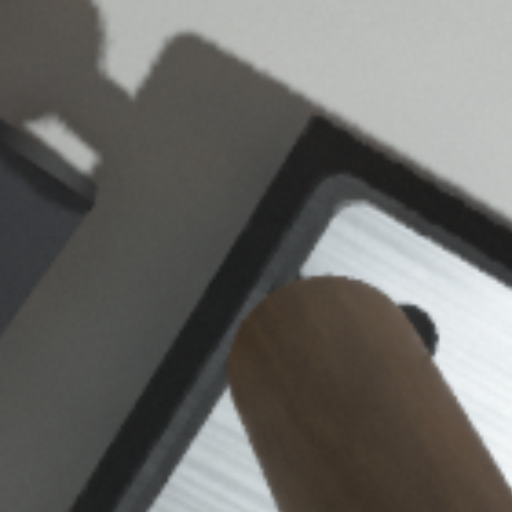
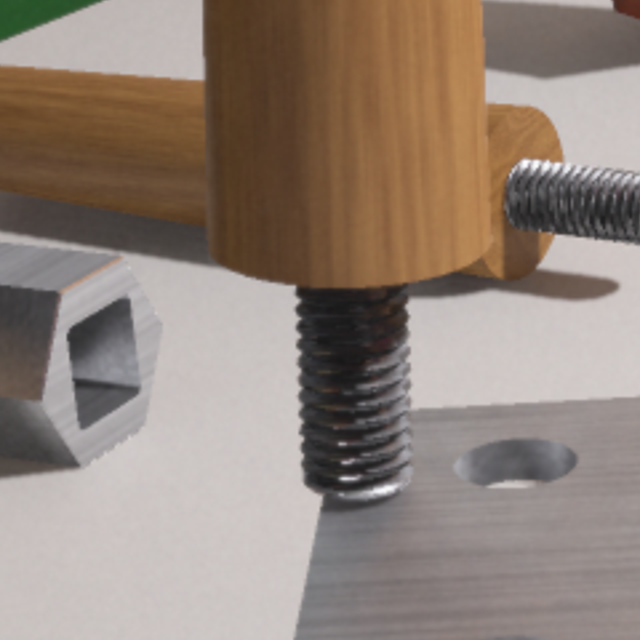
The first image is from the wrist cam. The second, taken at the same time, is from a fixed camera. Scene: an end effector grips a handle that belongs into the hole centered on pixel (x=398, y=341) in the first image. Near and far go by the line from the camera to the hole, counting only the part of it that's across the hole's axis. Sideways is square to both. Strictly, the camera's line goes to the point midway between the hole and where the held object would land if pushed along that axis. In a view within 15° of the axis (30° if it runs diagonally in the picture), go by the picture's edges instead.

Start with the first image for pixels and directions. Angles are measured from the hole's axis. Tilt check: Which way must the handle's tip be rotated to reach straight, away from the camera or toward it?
The tip must be rotated 2° away from the camera.
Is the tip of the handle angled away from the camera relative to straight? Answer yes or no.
no
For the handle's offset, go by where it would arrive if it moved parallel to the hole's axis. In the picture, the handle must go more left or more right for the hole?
More right
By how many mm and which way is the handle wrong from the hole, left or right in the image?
11.4 mm left
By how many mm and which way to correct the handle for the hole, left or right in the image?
11.4 mm right
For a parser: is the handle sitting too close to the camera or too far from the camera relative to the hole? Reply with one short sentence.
It is too close to the camera.
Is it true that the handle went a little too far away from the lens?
No
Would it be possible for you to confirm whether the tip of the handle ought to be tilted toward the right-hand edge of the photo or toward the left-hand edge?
It ought to be tilted toward the right-hand edge.
